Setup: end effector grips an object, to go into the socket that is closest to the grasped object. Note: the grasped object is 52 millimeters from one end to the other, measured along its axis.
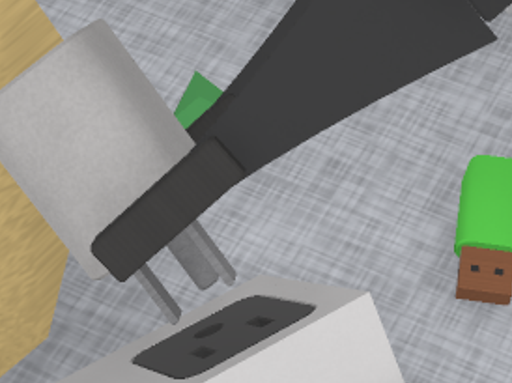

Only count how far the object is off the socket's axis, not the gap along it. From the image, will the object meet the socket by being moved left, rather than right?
Yes
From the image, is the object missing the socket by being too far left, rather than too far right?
No
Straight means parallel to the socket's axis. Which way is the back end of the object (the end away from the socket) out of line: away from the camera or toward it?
Away from the camera
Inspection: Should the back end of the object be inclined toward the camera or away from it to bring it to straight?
The back end should be inclined 3° toward the camera.
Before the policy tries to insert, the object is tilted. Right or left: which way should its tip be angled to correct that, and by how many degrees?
Left, 14 degrees
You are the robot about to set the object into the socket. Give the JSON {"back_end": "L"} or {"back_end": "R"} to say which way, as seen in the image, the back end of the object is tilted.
{"back_end": "L"}
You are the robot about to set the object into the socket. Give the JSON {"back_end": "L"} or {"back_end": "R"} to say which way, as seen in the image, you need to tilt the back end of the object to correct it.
{"back_end": "R"}
